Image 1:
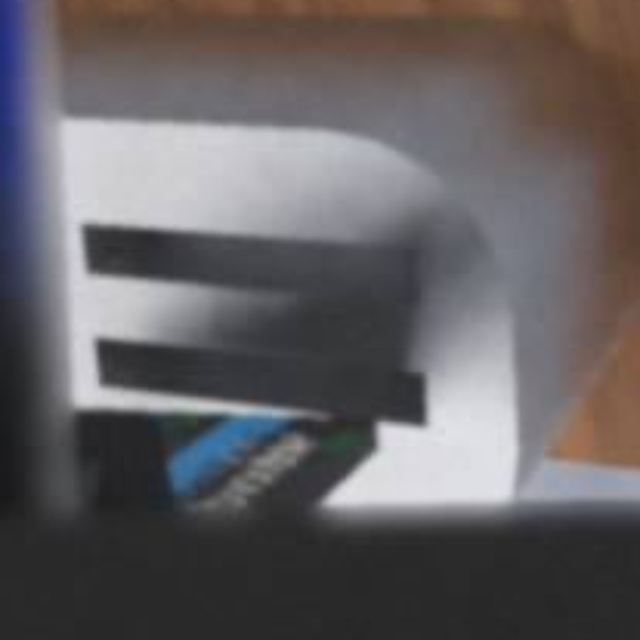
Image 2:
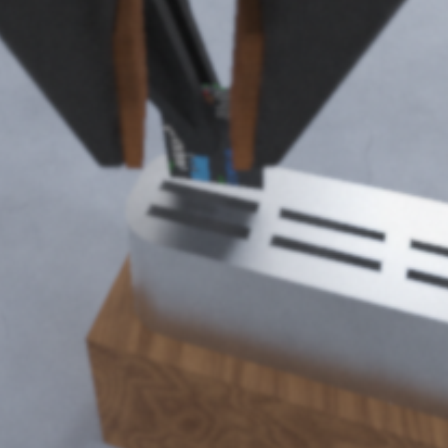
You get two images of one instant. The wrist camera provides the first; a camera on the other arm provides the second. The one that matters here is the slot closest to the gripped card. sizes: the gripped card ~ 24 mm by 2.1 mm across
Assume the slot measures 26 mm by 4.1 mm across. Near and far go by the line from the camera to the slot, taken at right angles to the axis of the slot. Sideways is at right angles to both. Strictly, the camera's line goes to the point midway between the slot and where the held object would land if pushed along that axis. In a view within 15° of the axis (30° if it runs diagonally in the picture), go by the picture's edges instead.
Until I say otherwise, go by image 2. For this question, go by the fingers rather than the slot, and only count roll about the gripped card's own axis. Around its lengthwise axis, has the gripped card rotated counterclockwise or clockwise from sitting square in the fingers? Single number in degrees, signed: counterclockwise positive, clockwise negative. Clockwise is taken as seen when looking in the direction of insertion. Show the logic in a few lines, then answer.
Across its leading end, its midline runs from [170, 174] to [264, 188]
Square in the fingers, that would run from [172, 169] to [262, 193]
So it's rolled about 8° counterclockwise
=> +8
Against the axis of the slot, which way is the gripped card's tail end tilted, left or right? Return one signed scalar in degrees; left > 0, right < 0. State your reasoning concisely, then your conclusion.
Leading end at [216, 181]
30 mm back along its center line: [209, 94]
If it were straight, that would be at [218, 85]
The difference has a component of 8.6 px left
At about 4.51 px/mm, that's 8.6 / 4.51 = 1.9 mm
Its tail end leans asin(1.9 / 30) = 4° that way, so its leading end points right
=> +4
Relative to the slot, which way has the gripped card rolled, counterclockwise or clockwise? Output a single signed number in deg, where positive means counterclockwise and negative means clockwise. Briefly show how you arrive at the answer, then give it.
Across its leading end, its midline runs from [170, 174] to [264, 188]
Matched to the slot, that would run from [171, 172] to [263, 191]
So it's rolled about 4° counterclockwise
=> +4
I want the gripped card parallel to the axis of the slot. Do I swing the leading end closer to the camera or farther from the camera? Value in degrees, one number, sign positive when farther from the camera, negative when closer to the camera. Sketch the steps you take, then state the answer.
If it were straight, the gripped card would be seen about 45° from end-on
It's seen about 39° from end-on
Its tail end leans 45 - 39 = 6° closer to the camera, so its leading end points farther from the camera
=> -6
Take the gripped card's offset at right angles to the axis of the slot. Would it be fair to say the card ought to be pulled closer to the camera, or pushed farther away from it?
pulled
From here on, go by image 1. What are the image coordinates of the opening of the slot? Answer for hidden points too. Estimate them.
[253, 380]
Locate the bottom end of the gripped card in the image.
[217, 426]
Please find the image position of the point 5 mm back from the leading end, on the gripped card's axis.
[185, 449]
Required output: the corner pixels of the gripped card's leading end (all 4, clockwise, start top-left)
[67, 406], [378, 417], [380, 447], [70, 434]
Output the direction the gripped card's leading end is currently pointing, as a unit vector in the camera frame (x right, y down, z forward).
[0.42, -0.15, 0.90]
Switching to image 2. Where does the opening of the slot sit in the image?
[209, 195]
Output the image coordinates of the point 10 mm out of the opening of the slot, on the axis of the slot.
[209, 166]
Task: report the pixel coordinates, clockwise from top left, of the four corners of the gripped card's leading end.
[171, 171], [265, 185], [263, 191], [169, 178]
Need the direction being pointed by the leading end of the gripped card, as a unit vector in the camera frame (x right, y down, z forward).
[0.08, 0.72, 0.69]
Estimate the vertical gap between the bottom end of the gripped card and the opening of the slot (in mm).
3.4
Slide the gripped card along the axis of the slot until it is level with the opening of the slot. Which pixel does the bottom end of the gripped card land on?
[216, 191]
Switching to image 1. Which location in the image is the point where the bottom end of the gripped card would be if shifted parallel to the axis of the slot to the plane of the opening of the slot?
[239, 406]
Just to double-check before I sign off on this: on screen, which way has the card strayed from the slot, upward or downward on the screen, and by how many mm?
Downward, 0.6 mm
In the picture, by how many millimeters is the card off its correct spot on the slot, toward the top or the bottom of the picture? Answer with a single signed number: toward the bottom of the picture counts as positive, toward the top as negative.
+0.6 mm
